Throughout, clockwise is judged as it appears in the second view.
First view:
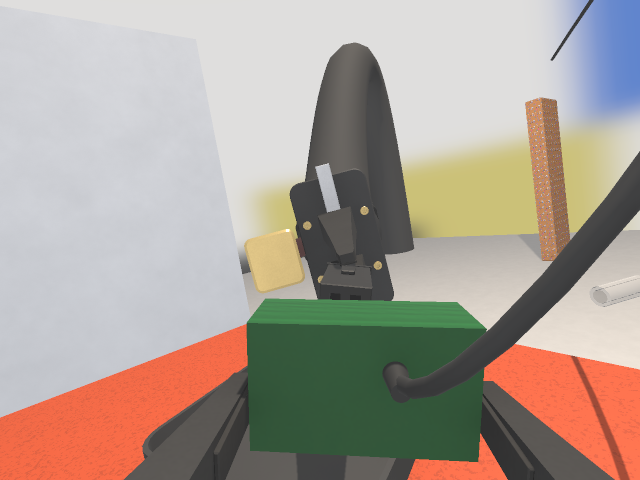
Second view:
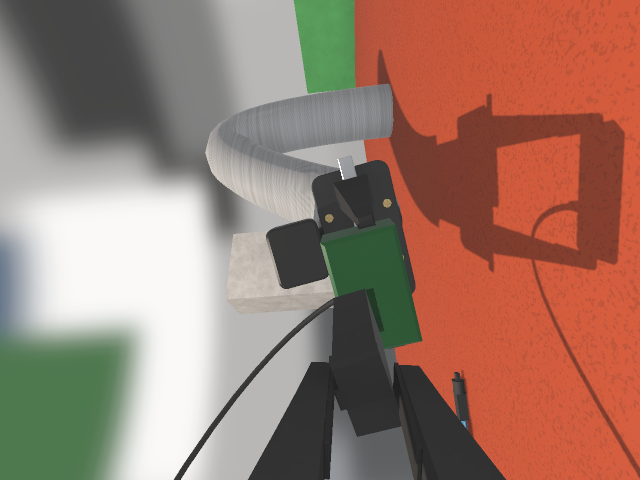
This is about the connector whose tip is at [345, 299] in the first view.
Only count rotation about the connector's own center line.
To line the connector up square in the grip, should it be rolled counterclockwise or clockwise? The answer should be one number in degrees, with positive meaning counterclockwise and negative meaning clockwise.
-18.3
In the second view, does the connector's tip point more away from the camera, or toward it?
Away
